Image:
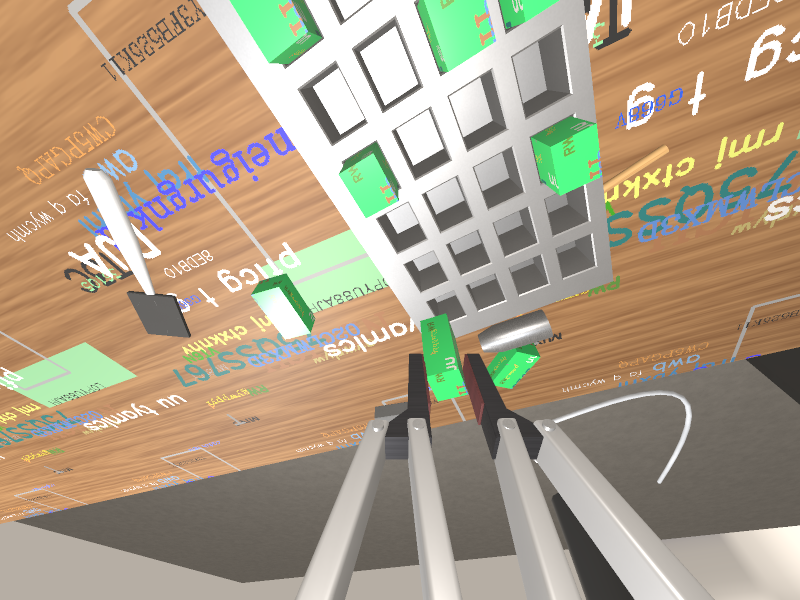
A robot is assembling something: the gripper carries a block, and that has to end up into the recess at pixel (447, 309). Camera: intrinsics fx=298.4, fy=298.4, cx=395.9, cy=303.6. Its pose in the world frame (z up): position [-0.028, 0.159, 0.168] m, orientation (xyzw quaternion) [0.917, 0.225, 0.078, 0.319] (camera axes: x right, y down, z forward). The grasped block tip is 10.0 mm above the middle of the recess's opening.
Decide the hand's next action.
Swing the block's back end 2° to the far side, pivoting on its tip. Twist it 7° counterclockwise, as seen from its back end. Shift the block 0.0075 m right and 0.0060 m to the near side. Then guide it straight in.

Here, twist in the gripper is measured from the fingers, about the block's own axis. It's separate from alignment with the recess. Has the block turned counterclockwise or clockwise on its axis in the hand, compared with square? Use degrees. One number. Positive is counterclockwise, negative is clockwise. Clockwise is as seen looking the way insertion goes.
+21

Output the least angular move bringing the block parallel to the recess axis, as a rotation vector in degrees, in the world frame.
[2, 1, 0]

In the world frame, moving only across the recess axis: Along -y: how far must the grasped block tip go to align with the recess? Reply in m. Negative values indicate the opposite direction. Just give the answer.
-0.0095

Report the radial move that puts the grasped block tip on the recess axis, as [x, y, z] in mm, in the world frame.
[1.8, 9.5, 0.0]

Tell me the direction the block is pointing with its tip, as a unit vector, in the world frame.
[0.02, -0.03, -1.00]

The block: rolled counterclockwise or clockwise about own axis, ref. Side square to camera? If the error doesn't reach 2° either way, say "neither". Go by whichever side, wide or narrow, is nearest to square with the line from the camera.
counterclockwise

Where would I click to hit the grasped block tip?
(438, 329)

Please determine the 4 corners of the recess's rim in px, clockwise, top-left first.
(427, 302), (453, 291), (466, 315), (441, 325)

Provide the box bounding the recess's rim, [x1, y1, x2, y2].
[427, 291, 466, 325]

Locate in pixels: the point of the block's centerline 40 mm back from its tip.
(447, 383)

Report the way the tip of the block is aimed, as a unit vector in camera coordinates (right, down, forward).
[0.00, -0.59, 0.81]

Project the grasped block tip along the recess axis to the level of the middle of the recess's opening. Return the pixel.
(436, 318)
